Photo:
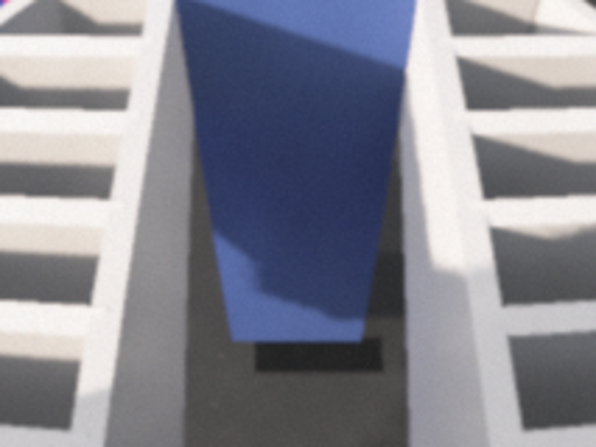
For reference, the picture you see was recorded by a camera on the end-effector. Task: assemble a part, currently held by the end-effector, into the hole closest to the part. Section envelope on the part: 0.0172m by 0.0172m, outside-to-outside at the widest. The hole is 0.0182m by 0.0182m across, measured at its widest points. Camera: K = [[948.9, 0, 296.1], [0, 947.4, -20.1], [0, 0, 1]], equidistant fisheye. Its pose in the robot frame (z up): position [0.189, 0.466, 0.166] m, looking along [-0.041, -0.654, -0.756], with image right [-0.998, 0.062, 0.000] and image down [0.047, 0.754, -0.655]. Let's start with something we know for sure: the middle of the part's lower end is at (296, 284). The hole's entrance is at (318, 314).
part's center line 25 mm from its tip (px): (296, 203)
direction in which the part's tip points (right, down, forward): [0.00, 0.66, 0.76]
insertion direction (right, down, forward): [0.00, 0.66, 0.76]
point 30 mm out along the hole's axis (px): (323, 223)
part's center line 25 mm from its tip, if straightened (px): (296, 203)
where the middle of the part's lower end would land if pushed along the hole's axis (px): (296, 301)
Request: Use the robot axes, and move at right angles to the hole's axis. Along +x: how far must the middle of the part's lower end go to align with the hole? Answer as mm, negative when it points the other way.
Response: -3
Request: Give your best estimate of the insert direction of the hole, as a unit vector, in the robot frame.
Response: [0.00, 0.00, -1.00]
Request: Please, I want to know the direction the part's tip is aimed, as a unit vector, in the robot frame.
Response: [0.00, 0.00, -1.00]
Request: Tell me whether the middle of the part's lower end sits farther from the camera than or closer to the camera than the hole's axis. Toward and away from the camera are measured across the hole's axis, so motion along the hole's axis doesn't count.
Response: farther
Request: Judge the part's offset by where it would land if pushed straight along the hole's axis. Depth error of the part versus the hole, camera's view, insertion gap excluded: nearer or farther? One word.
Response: farther
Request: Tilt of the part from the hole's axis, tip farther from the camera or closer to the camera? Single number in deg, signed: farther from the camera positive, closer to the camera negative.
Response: 0.0
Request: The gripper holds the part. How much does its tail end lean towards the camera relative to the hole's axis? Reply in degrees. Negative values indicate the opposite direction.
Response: 0.0
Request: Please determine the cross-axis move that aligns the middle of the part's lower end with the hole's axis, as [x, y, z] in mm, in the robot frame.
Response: [-3.1, 2.2, 0.0]
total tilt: 0.0°
